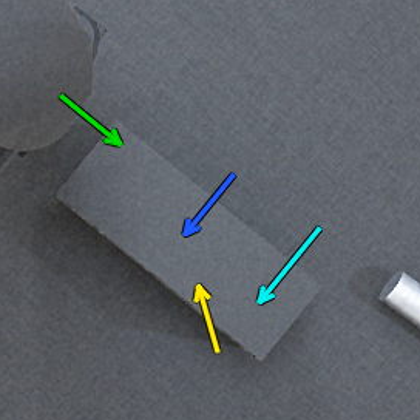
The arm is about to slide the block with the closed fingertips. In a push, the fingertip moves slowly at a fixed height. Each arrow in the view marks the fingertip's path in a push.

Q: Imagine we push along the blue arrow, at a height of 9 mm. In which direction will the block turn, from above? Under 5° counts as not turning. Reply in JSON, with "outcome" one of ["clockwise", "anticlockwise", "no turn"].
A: {"outcome": "no turn"}
